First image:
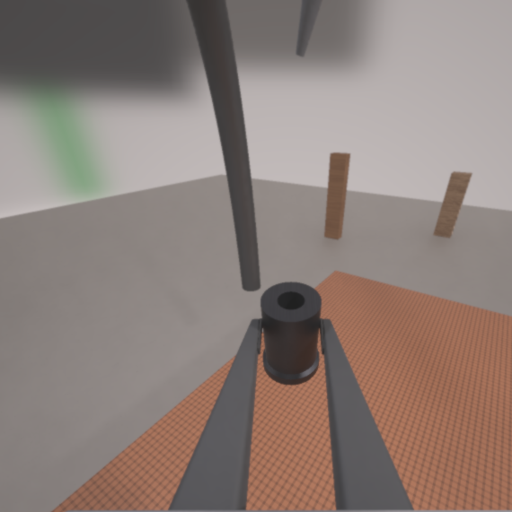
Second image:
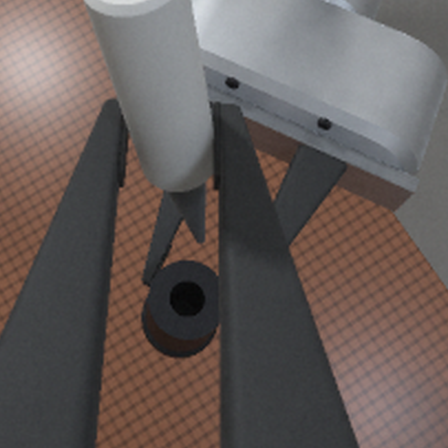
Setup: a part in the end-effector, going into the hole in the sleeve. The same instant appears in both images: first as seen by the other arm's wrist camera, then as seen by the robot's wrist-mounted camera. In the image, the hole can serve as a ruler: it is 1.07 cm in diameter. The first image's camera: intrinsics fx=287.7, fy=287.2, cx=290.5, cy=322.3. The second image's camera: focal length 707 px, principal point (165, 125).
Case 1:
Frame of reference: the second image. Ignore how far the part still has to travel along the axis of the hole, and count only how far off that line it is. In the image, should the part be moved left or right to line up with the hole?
Right
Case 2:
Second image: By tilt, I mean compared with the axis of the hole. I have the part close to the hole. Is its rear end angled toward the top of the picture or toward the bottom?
Top
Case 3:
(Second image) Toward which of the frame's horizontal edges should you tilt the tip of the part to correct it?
Toward the top edge
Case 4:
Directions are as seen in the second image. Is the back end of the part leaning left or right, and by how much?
Left, 11.3°
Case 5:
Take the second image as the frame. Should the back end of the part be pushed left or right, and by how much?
Right, 11.3°
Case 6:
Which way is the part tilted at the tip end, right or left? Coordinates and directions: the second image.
Right
